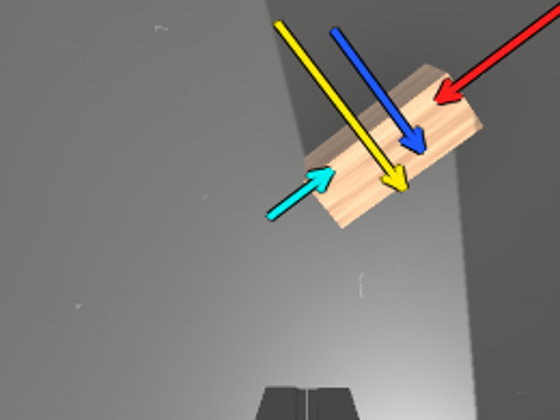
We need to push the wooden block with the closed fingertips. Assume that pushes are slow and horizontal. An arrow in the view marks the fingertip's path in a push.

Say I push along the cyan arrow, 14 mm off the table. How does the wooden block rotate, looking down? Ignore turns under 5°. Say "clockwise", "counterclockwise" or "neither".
neither
